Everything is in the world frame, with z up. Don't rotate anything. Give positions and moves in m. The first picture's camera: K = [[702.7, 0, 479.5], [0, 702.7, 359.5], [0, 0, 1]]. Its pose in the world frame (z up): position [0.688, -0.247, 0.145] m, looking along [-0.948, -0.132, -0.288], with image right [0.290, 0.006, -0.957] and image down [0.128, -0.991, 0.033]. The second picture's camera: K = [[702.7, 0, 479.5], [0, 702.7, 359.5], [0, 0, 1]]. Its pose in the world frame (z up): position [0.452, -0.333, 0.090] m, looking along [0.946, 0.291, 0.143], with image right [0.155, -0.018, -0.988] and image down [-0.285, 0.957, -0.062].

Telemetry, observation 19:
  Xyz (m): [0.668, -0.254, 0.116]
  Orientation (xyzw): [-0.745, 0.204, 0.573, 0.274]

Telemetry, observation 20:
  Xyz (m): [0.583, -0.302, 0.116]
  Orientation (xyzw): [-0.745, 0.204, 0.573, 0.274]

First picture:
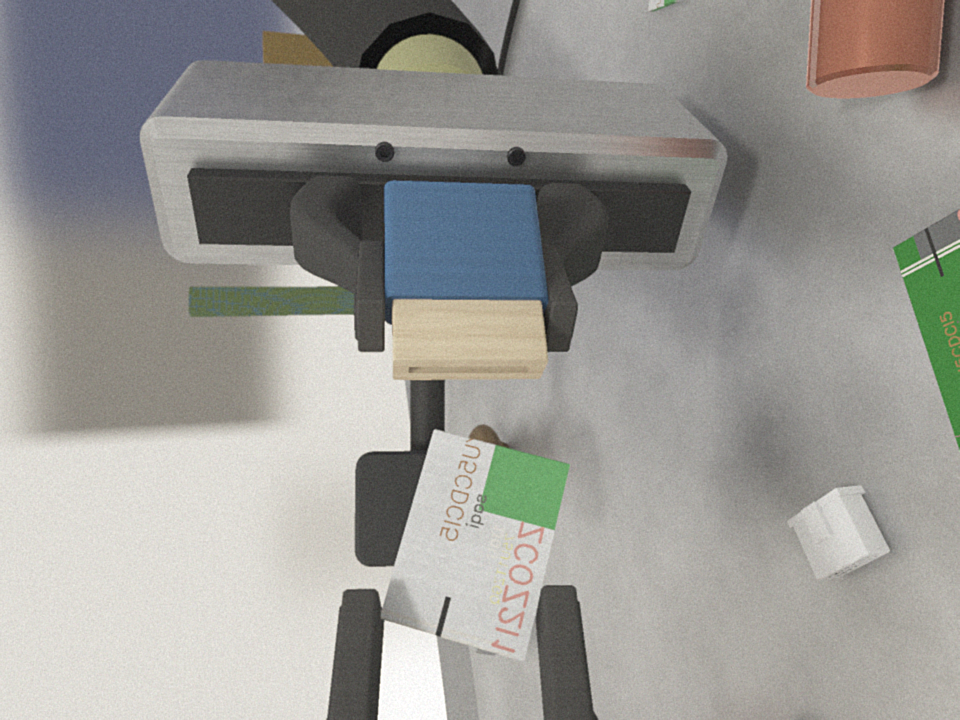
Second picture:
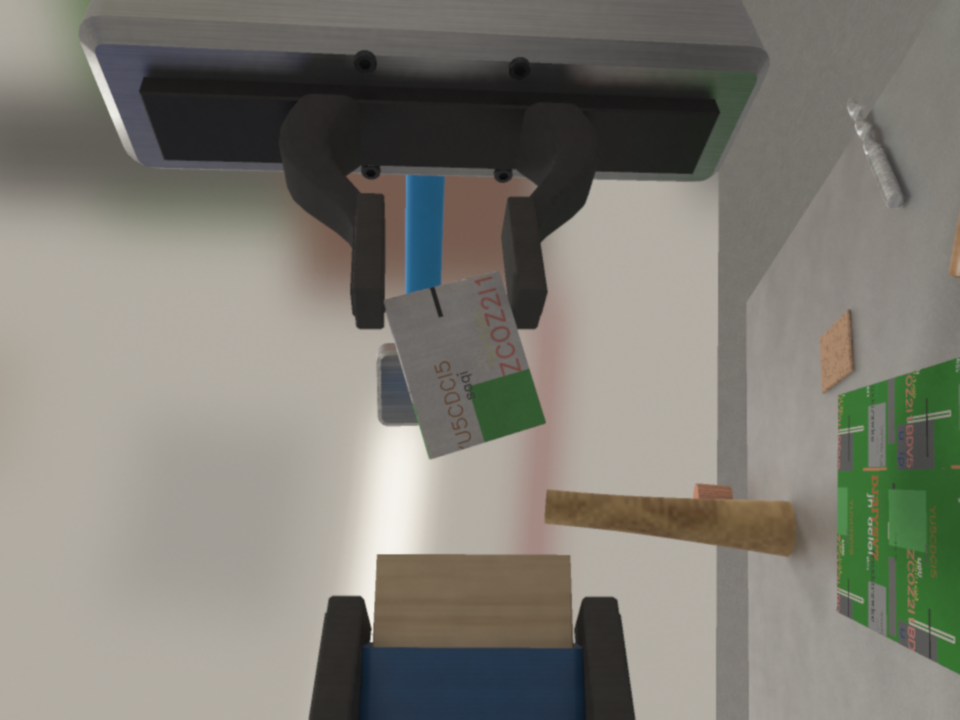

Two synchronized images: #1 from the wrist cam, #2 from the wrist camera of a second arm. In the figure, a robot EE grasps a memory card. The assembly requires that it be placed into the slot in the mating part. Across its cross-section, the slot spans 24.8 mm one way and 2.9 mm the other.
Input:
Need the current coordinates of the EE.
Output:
[0.583, -0.302, 0.116]

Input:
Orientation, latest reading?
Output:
[-0.745, 0.204, 0.573, 0.274]

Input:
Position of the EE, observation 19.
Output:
[0.668, -0.254, 0.116]
